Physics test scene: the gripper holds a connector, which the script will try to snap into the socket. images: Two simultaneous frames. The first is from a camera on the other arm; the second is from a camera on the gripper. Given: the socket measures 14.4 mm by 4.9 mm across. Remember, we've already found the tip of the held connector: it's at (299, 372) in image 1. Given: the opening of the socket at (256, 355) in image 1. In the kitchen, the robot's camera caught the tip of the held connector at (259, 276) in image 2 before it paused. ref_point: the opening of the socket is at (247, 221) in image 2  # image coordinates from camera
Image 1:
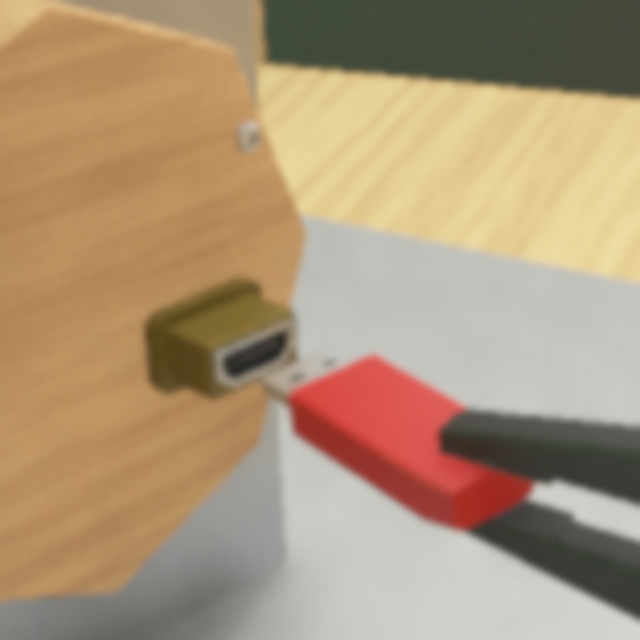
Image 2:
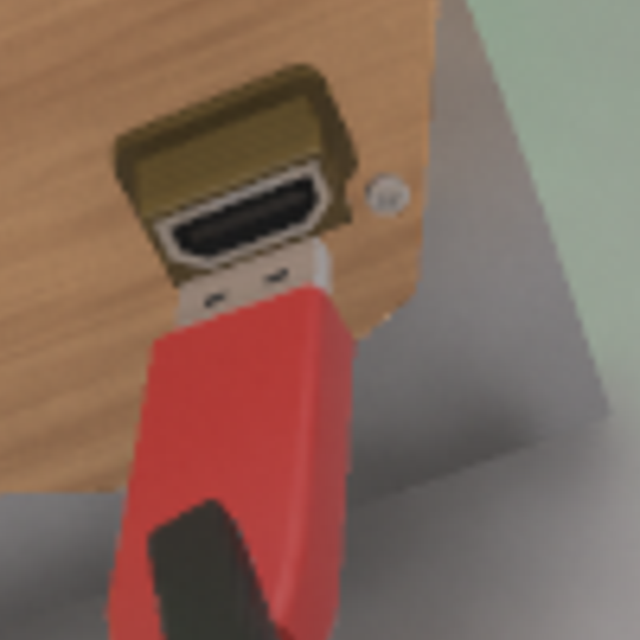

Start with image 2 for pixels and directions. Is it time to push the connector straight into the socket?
No. Tilt the connector's rear end 10° to the right and 2° toward the viewer, pivoting on its tip. Roll it 6° clockwise, as seen from its rear end. Then push it straight in.
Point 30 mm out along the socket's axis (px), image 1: (398, 414)
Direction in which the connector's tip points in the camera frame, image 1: [-0.63, -0.45, 0.63]
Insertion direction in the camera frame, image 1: [-0.77, -0.37, 0.53]
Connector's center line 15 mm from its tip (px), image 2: (248, 386)
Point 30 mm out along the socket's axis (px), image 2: (284, 418)
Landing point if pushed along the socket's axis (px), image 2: (248, 220)
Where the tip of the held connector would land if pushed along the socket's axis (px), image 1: (257, 355)
